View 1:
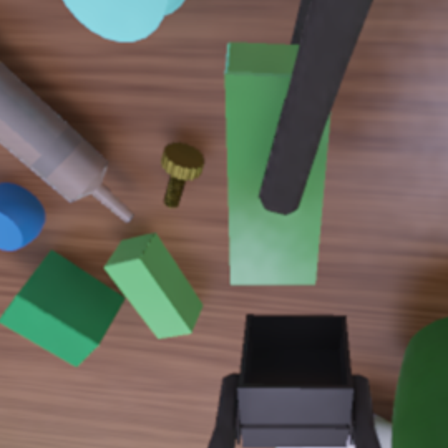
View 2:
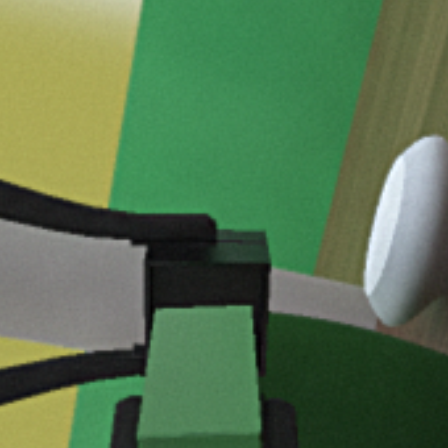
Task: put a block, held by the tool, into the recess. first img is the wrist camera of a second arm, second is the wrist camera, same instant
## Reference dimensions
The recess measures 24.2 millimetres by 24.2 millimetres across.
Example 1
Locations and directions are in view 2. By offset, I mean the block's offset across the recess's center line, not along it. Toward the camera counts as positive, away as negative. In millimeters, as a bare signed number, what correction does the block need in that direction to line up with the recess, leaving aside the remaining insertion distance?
-5.4
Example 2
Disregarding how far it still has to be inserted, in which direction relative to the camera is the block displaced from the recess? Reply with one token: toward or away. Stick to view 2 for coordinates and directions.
toward
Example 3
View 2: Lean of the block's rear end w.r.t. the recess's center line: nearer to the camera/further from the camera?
Further
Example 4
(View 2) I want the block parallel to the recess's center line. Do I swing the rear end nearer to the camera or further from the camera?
Nearer
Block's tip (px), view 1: (271, 261)
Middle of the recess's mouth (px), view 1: (295, 348)
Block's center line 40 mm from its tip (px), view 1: (277, 71)
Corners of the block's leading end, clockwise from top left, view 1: (232, 239), (308, 240), (315, 285), (230, 285)
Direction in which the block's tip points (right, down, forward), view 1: [-0.06, 0.76, 0.64]
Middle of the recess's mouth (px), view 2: (206, 320)
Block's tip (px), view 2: (205, 348)
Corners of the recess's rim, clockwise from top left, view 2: (149, 265), (265, 268), (260, 371), (150, 369)
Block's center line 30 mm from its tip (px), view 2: (203, 438)
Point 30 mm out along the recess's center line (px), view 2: (205, 384)
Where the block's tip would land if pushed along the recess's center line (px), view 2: (206, 296)
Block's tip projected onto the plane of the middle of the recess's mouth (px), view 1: (274, 348)
